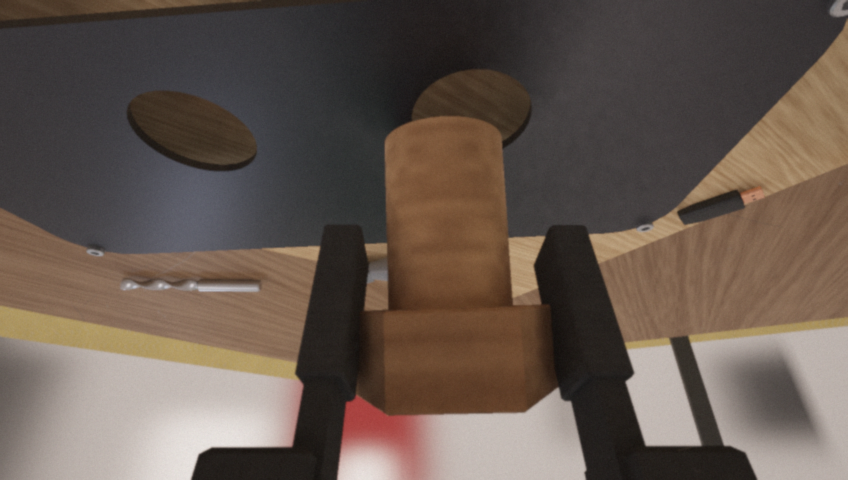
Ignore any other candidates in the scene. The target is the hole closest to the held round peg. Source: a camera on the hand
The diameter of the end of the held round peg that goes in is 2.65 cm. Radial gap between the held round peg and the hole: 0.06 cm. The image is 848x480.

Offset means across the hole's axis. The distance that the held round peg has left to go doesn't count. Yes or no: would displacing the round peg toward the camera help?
Yes
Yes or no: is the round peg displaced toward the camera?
No
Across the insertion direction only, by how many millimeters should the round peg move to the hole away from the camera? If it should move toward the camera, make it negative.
-0.6 mm
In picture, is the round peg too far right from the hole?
No
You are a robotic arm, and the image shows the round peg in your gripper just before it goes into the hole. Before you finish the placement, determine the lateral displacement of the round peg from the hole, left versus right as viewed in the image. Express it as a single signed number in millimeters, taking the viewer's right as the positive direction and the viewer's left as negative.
-6.9 mm
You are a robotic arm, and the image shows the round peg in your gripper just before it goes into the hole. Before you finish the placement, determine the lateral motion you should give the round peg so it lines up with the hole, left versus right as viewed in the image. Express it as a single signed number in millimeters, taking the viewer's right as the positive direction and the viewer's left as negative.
+6.9 mm
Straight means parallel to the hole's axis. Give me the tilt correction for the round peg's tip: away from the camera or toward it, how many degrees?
Away from the camera, 18°
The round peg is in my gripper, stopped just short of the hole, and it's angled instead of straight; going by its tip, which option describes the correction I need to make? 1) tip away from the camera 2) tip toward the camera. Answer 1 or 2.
1
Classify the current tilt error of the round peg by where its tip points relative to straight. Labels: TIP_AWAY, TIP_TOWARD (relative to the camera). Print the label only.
TIP_TOWARD
